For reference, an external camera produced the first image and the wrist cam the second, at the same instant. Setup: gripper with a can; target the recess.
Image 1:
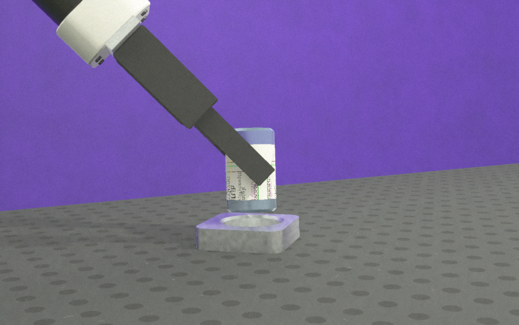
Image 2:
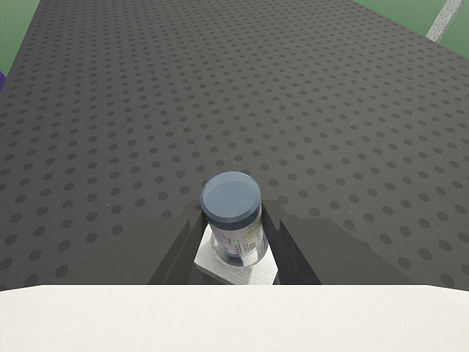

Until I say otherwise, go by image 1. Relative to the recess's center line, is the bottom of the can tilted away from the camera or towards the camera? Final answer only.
towards

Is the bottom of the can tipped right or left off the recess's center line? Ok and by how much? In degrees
right, 1°

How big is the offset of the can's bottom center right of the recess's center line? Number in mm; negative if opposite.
0
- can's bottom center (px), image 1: (251, 211)
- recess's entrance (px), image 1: (252, 220)
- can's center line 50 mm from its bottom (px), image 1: (249, 139)
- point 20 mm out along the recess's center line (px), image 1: (251, 191)
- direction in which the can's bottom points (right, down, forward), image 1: [0.03, 1.00, -0.02]
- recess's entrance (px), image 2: (239, 238)
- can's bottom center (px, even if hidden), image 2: (239, 235)
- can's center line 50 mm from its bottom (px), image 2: (231, 199)
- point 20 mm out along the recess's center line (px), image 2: (240, 227)
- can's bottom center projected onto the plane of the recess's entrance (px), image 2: (239, 238)
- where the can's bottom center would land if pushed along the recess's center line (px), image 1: (251, 220)

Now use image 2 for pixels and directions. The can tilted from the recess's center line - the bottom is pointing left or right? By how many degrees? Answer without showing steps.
right, 7°
